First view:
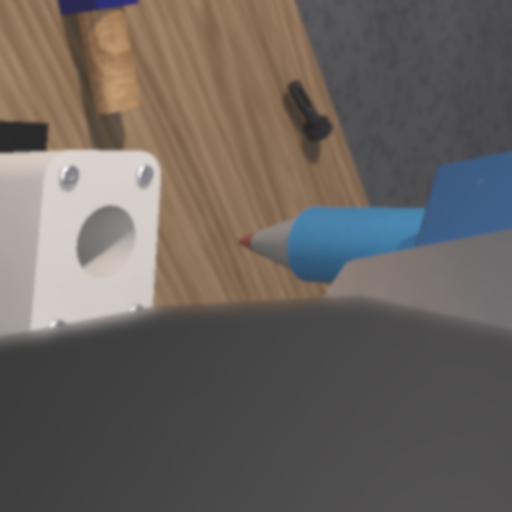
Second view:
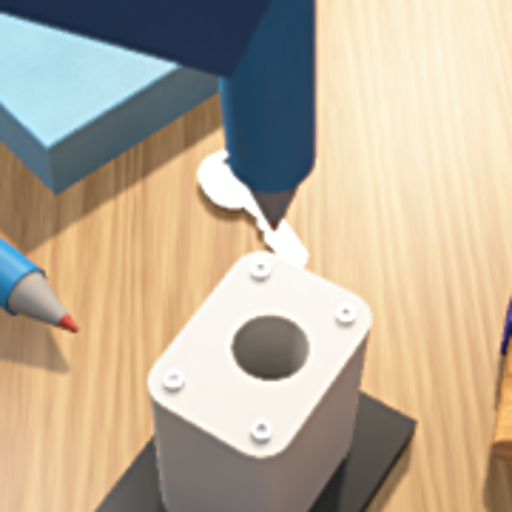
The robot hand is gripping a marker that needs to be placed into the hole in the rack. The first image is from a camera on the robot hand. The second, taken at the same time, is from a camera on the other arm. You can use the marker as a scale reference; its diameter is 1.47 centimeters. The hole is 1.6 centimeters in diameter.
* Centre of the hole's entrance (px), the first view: (107, 241)
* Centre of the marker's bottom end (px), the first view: (241, 241)
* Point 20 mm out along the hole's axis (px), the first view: (174, 241)
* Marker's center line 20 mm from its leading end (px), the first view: (317, 244)
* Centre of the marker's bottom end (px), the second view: (274, 229)
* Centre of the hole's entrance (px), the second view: (270, 347)
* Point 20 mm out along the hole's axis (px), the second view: (272, 290)
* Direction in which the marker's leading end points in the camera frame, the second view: [0.08, 0.56, 0.82]
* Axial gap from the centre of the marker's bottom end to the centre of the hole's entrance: 38.5 mm
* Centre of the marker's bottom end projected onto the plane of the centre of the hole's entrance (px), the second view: (269, 346)
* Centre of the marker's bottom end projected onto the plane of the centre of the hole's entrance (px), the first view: (106, 241)

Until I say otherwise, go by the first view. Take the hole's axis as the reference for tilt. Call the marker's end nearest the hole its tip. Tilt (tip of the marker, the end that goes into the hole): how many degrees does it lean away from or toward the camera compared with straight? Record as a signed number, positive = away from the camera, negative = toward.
2.6°

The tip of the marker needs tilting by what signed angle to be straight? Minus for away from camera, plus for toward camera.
+2.6°

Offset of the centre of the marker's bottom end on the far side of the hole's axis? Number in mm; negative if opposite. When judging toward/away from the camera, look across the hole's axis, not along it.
-0.2

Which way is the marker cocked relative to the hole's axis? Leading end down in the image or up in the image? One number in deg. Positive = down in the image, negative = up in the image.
-1.4
